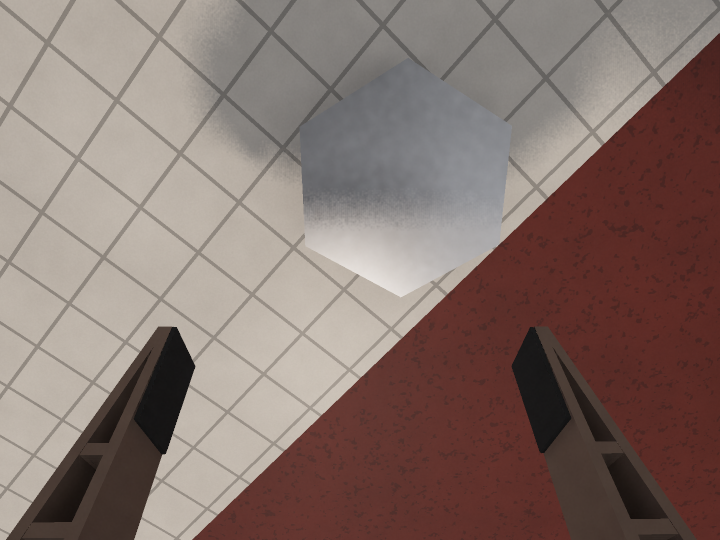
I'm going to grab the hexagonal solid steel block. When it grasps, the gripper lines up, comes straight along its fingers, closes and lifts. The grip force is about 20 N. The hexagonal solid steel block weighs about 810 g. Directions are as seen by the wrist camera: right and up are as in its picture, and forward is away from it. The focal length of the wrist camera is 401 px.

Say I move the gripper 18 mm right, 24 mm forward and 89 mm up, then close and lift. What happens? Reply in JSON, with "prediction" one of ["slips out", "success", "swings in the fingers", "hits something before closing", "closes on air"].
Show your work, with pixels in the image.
Open fingertips: (278, 49) and (548, 52)
Their height above the table: 30 mm
Way in: clear.
Between the pads: nothing. They close 6 mm short of it.
Answer: {"prediction": "closes on air"}
